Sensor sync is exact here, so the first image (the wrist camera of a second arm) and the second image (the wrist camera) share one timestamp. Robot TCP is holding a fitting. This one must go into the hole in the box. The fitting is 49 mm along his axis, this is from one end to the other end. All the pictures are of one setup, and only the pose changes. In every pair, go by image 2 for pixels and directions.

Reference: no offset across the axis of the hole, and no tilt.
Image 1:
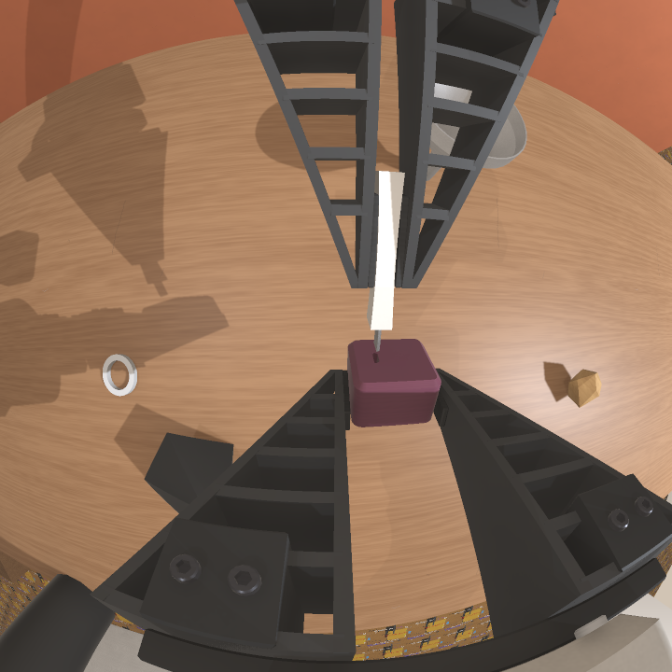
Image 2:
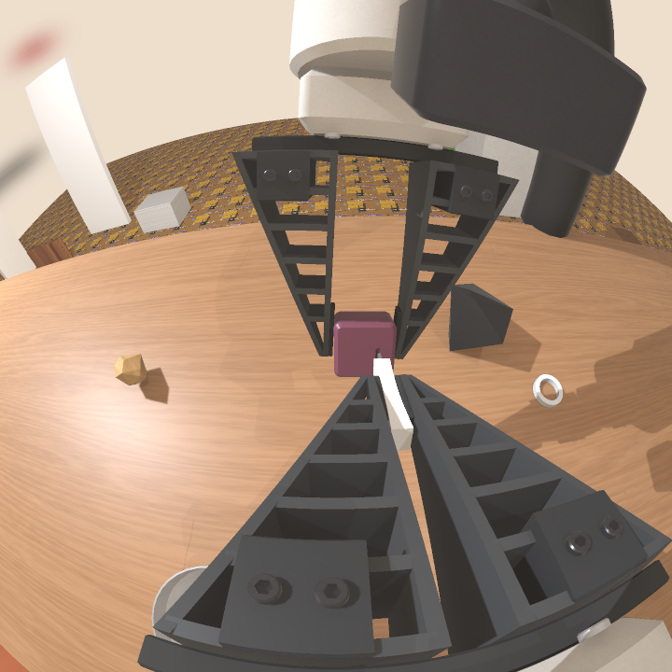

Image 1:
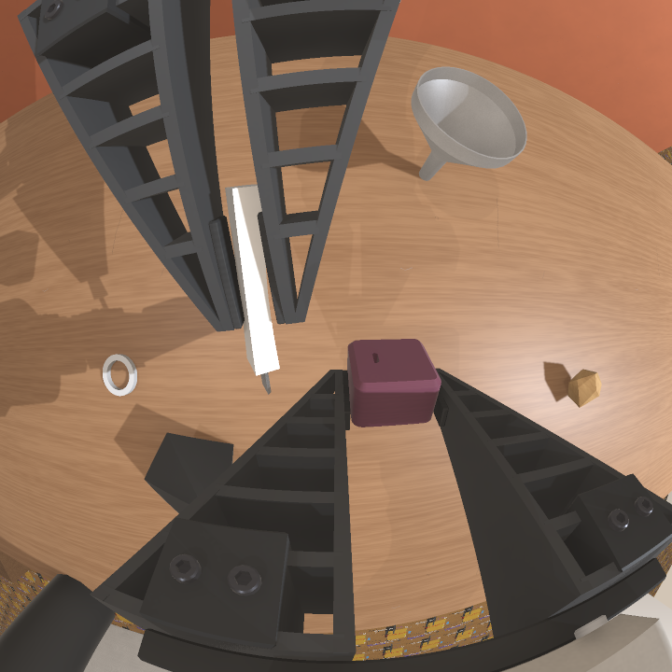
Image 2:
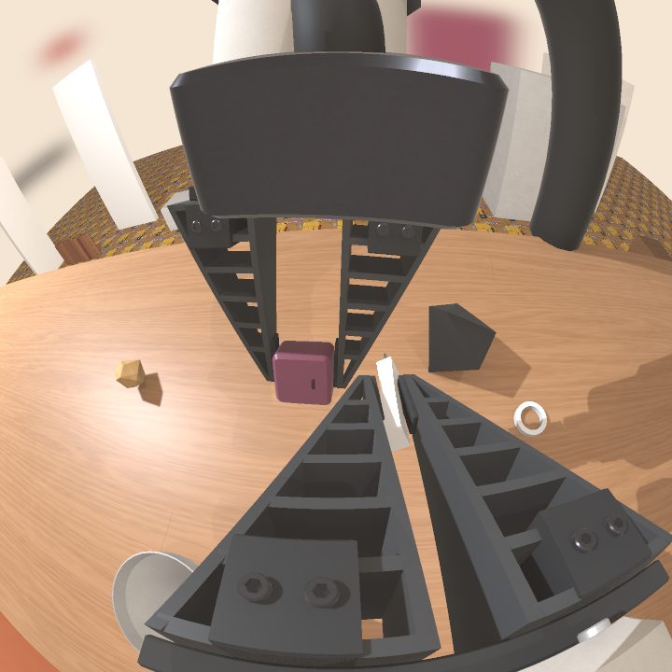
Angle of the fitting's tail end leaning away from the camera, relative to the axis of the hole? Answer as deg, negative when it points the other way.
0

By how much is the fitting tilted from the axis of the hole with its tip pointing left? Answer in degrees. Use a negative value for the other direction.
0

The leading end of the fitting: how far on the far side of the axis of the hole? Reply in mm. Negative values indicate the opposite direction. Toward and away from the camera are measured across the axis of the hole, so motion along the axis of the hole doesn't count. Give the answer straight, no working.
-17.3
